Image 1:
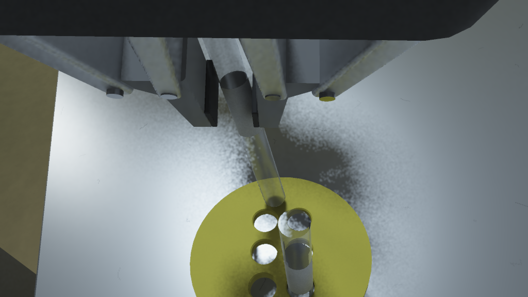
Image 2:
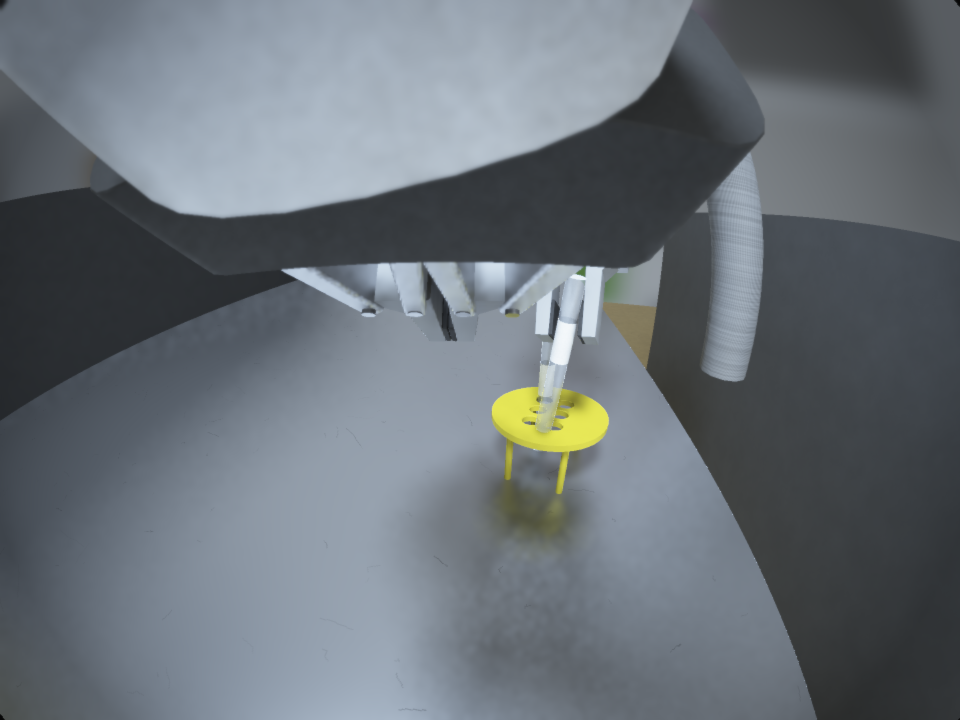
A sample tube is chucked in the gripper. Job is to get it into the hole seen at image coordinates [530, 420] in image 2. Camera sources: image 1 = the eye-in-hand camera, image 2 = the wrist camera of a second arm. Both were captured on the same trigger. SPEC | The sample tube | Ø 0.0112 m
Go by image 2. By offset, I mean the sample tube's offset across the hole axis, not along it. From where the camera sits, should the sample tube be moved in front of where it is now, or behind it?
behind
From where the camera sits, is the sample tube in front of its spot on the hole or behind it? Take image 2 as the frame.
in front
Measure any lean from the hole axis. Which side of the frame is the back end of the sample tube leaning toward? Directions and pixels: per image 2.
Right
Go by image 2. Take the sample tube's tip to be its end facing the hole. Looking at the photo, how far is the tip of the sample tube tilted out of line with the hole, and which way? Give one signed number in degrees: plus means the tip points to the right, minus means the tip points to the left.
-6°
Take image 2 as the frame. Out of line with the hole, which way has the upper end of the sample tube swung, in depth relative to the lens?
Toward the lens
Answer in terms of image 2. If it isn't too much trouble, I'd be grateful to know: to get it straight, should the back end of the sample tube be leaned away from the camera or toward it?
Away
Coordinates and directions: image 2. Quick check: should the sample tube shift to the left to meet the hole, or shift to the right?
It should shift to the left.
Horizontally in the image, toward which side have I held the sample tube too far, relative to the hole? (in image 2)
The right.
